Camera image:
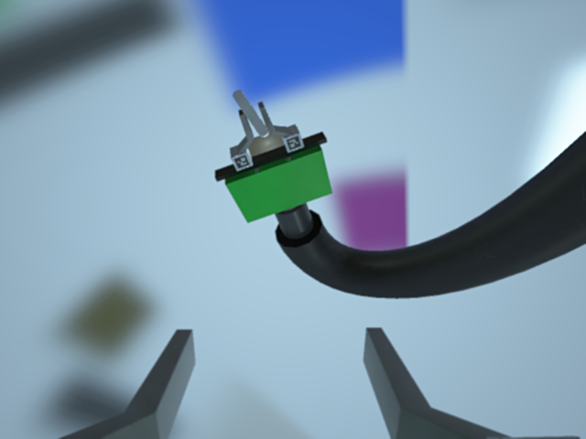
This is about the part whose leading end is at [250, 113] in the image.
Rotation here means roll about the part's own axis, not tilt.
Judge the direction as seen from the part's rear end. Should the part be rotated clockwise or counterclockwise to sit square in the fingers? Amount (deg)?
counterclockwise, 15°
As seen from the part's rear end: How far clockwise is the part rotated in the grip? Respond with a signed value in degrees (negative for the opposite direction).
15
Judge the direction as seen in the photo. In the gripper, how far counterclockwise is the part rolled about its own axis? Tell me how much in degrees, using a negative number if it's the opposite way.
15
